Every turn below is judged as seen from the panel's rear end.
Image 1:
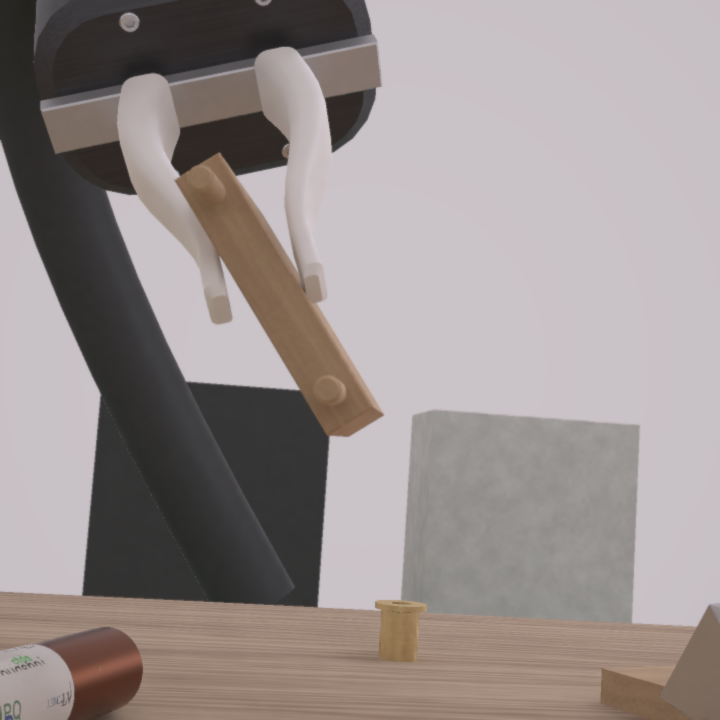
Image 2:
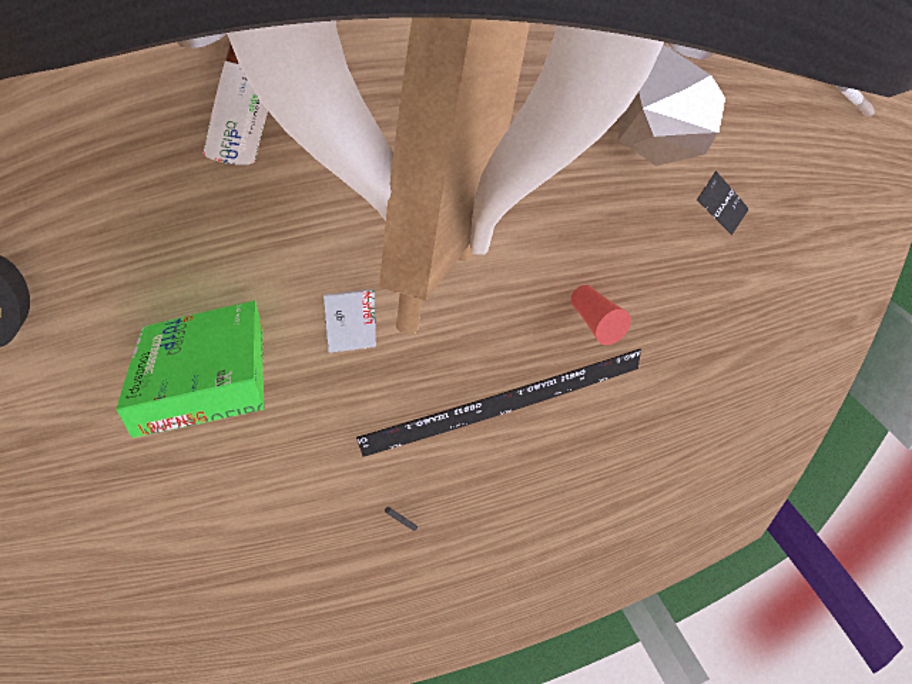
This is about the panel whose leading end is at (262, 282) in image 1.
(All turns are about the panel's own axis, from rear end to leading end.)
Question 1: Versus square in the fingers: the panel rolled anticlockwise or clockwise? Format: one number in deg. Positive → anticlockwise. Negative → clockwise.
-17.8

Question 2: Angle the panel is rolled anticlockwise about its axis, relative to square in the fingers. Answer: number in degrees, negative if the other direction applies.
-17.8
